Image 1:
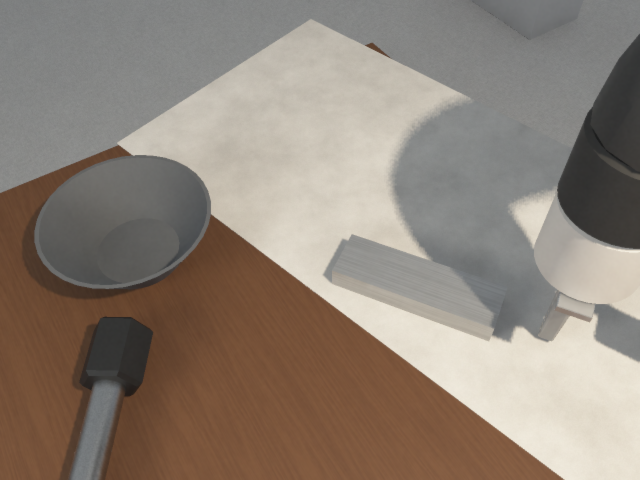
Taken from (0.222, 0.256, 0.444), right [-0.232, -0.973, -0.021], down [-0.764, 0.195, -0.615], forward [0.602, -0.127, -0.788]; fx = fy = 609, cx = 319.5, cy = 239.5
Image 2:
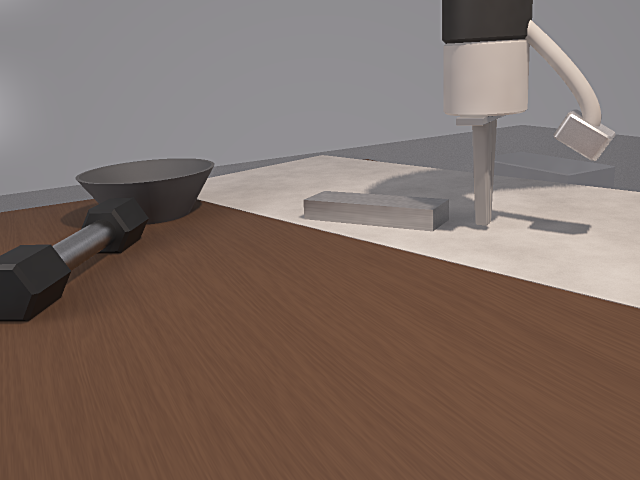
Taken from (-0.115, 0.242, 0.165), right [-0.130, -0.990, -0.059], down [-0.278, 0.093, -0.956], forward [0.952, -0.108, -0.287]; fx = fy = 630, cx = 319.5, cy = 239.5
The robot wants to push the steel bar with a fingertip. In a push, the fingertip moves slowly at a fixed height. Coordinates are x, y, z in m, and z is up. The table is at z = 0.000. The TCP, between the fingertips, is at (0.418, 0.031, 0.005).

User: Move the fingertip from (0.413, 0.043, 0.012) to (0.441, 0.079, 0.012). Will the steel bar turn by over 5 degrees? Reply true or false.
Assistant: false
